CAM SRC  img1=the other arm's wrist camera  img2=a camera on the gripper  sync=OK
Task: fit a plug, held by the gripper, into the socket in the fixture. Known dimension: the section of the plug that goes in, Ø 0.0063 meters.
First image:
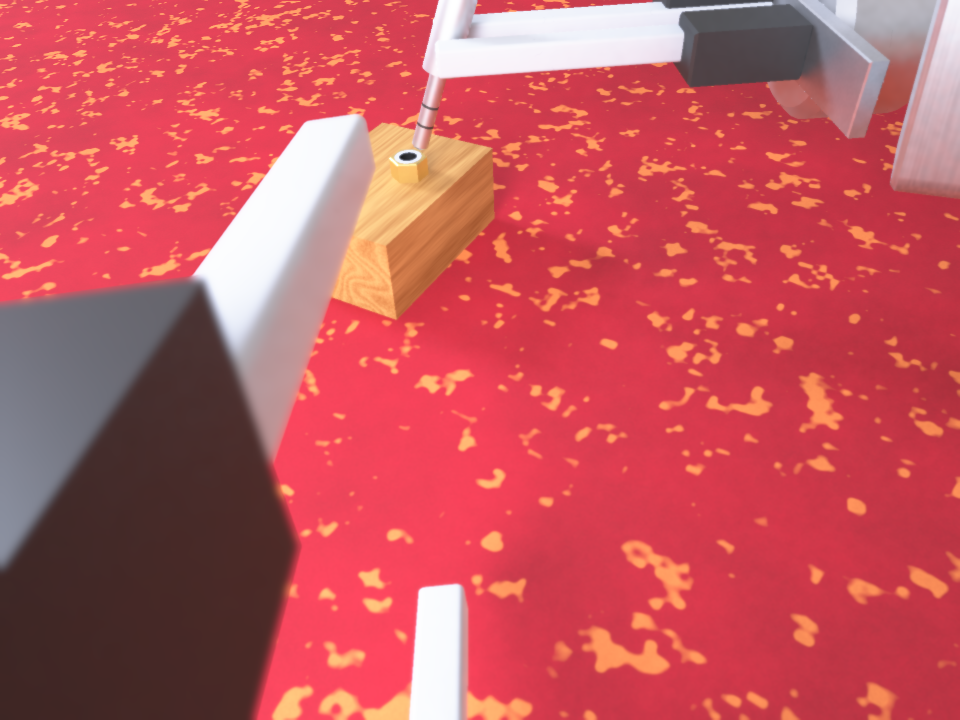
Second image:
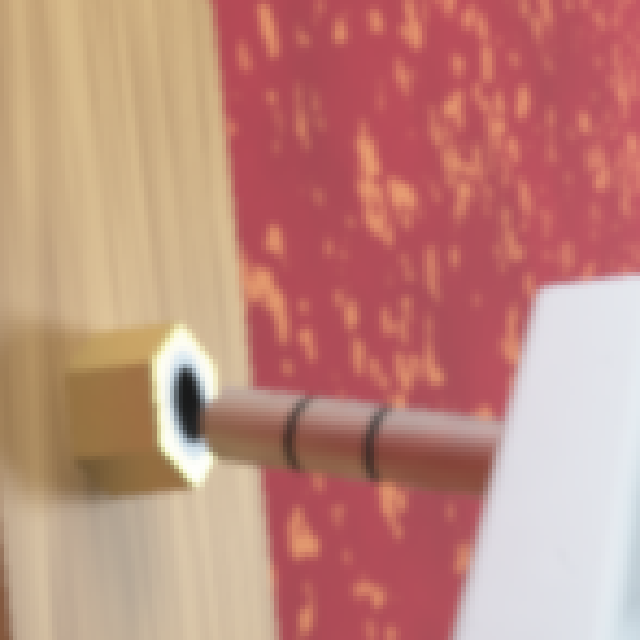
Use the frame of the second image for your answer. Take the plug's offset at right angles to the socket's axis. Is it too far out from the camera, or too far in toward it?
Too far in toward the camera, 4.5 mm.
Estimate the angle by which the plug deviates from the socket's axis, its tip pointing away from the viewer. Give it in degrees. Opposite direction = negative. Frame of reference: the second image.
15
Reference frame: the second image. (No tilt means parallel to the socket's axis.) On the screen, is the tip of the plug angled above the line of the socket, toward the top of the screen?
Yes
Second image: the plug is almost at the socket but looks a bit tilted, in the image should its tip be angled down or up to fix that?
its tip should be angled down.
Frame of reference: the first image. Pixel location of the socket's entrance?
[408, 156]
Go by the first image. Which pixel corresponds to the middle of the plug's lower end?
[419, 147]
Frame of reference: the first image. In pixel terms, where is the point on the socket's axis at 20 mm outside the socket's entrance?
[402, 107]
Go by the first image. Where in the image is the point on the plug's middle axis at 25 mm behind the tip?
[436, 84]
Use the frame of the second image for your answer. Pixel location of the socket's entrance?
[188, 404]
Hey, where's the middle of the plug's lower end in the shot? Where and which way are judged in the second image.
[216, 422]
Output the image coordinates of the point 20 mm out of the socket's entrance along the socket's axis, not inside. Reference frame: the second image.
[411, 377]
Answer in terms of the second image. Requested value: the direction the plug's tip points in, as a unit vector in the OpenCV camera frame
[-0.94, -0.09, 0.32]
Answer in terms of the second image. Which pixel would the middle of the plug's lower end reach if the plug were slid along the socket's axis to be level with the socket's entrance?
[170, 428]
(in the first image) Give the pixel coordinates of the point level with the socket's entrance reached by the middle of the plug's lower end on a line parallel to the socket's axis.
[420, 156]
